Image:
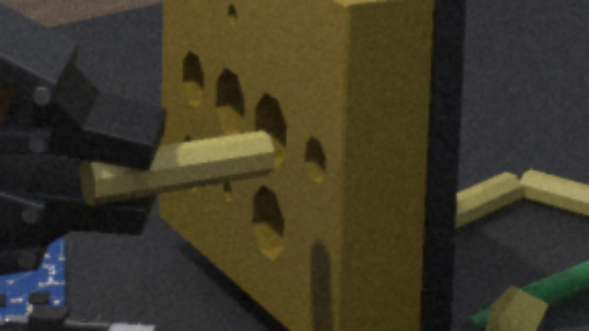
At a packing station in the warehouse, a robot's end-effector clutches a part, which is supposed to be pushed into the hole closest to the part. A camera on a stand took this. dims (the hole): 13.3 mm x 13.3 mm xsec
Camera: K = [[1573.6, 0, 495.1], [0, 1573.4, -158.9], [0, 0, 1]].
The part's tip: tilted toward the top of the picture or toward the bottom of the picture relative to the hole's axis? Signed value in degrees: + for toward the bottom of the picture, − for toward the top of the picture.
+0.3
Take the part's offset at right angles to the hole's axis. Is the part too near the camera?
Yes
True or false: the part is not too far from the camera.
True
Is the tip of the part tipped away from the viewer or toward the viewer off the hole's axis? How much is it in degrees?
0.1° away
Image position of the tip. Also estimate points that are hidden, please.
(265, 153)
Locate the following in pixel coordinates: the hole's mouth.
(315, 159)
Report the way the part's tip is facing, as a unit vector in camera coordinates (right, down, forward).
[0.83, -0.03, 0.56]
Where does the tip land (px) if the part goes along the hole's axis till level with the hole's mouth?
(318, 144)
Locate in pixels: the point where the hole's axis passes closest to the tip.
(262, 168)
